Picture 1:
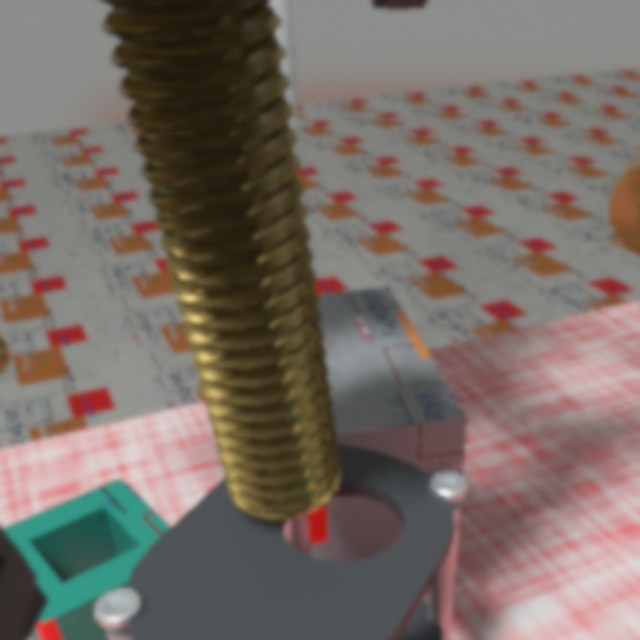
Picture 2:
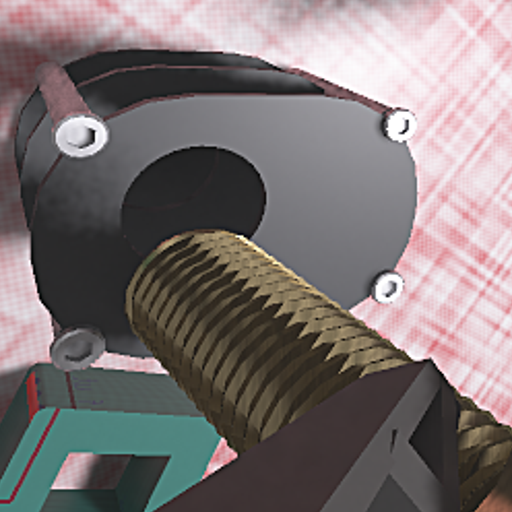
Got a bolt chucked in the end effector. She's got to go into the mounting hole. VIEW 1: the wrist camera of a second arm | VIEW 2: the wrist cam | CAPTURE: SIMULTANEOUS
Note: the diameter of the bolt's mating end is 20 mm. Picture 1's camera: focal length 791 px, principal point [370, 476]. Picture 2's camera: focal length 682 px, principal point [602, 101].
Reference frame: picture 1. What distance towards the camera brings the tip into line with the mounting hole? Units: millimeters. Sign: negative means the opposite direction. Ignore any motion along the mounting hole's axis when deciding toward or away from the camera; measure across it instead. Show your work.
Picture 1: tip at [285, 482], mounting hole at [343, 520]
Picture 2: tip at [194, 285], mounting hole at [197, 208]
Let g be the gap along the axis, d the offset away from picture 1's camera, and s the offset to the right in picture 1
s ≈ -9.4 mm
In picture 1 it looks 6.9 mm out along the axis: 0.77 g + 0.64 d + 0.03 s = 6.9
In picture 2 it looks -7.0 mm across the axis (right is positive): -1.0 d + 0.02 s = -7.0
Solving: g = 3.7 mm, d = 6.8 mm
So: 6.8
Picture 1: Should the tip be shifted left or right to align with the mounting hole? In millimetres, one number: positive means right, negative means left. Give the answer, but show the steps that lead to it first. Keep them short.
Tip at [285, 482], mounting hole at [343, 520]
Gap along the axis ≈ 3.7 mm
Pushed straight in, it lands at [287, 498]
Its miss has a component of 54.4 px left
Scale that way ≈ 5.79 px/mm
Offset = 54.4 / 5.79 = 9.4 mm
So: 9.4
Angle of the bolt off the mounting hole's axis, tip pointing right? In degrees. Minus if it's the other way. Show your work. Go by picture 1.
Tip at [285, 482]
50 mm back along its center line: [230, 206]
If it were straight, that would be at [259, 188]
The difference has a component of 28.5 px left
At about 7.59 px/mm, that's 28.5 / 7.59 = 3.8 mm
Its back end leans asin(3.8 / 50) = 4° that way, so its tip points right
So: 4
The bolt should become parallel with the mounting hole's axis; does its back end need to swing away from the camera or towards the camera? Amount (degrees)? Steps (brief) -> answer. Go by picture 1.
If it were straight, the bolt would be seen about 53° from end-on
It's seen about 47° from end-on
Its back end leans 53 - 47 = 6° towards the camera, so its tip points away from the camera
So: 6° away
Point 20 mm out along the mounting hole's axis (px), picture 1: [339, 420]
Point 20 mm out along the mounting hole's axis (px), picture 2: [230, 249]
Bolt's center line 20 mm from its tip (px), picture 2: [248, 334]
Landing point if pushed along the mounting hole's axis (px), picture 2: [189, 276]
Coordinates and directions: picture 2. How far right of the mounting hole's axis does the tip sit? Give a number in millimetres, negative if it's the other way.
-2.7
